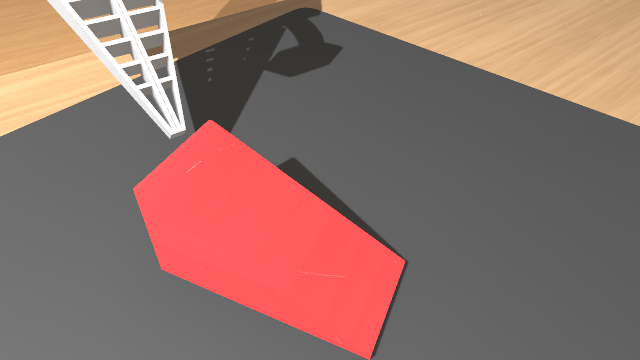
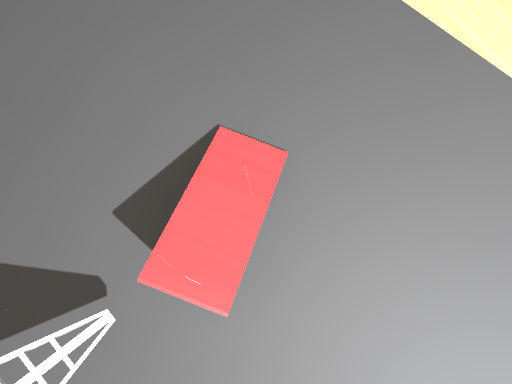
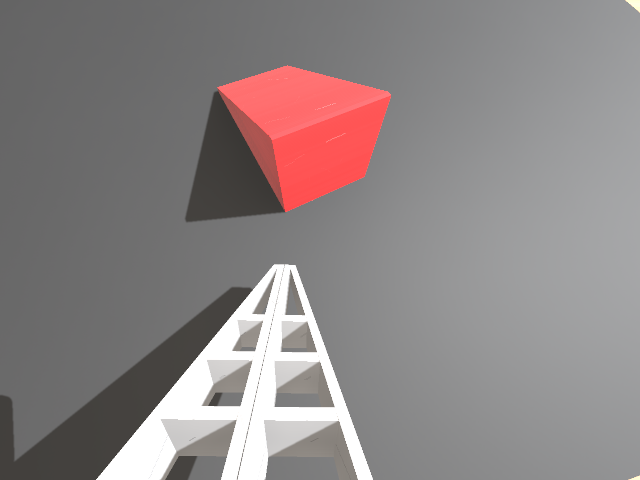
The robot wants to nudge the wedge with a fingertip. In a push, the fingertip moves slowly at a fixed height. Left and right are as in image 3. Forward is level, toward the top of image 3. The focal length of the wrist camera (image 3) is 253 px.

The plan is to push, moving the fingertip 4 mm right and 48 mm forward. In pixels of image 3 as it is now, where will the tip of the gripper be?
[299, 167]

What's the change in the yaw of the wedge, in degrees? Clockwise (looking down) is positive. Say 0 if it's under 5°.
0
